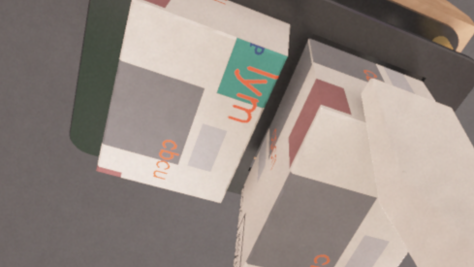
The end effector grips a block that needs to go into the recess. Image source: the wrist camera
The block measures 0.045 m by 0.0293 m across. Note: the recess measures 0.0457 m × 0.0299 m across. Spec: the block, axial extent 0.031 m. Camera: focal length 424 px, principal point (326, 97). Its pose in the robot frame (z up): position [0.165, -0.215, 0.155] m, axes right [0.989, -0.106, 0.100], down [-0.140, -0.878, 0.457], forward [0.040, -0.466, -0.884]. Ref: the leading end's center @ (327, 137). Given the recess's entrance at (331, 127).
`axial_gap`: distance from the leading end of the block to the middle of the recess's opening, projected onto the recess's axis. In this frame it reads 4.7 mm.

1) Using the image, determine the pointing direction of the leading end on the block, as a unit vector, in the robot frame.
[0.00, 0.02, -1.00]
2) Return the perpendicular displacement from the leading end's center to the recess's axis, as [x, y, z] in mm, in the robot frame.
[1.0, -0.7, 0.0]
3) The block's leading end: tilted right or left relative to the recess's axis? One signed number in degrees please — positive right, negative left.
-3.7
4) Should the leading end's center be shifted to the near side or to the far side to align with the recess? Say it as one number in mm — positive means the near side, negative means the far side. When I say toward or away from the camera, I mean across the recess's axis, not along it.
-0.7
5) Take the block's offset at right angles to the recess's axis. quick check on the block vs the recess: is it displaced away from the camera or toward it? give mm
toward the camera, 0.7 mm
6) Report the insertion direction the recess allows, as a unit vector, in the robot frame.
[0.07, 0.12, -0.99]
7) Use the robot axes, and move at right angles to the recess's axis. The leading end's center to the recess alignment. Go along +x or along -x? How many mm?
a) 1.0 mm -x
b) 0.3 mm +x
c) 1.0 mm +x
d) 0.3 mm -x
c
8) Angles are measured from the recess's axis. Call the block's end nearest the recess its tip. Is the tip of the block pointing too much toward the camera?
No
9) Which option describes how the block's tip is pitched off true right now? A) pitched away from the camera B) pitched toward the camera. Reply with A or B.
A
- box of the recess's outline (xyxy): [247, 33, 426, 198]
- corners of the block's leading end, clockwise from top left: (310, 40), (419, 81), (341, 213), (244, 187)
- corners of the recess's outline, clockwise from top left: (313, 33), (426, 77), (344, 198), (247, 170)
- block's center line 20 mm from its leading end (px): (337, 190)
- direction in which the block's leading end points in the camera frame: [-0.10, -0.47, 0.87]
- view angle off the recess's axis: 39.0 deg
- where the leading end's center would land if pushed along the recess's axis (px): (327, 125)
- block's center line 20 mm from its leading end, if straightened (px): (332, 198)
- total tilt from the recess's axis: 7.1 deg
